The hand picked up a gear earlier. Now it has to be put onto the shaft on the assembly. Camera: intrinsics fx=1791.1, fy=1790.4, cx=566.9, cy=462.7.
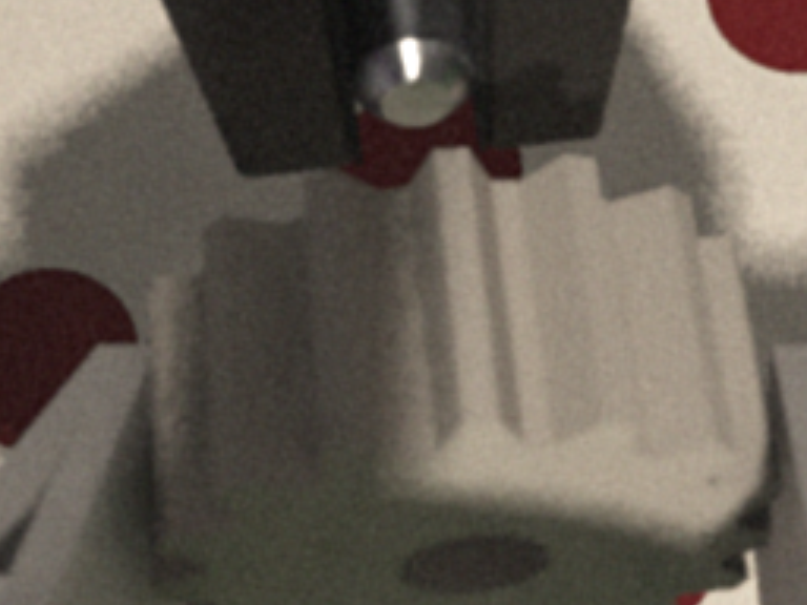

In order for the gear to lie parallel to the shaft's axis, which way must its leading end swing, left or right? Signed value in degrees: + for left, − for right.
2
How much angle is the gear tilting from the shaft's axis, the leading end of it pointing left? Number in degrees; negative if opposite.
-2
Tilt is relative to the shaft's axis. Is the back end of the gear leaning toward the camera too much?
No
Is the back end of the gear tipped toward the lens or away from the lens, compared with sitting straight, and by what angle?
Away from the lens, 2°
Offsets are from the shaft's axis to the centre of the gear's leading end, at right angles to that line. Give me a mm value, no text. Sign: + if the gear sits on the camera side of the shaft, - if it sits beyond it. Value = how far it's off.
1.9
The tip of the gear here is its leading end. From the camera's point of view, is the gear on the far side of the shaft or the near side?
The near side
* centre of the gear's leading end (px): [448, 324]
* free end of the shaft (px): [417, 103]
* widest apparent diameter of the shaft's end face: 71 px
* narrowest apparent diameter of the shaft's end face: 46 px
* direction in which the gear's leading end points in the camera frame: [-0.12, -0.90, 0.42]
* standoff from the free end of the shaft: 20.5 mm
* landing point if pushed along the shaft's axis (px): [414, 87]
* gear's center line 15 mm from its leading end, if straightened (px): [477, 523]
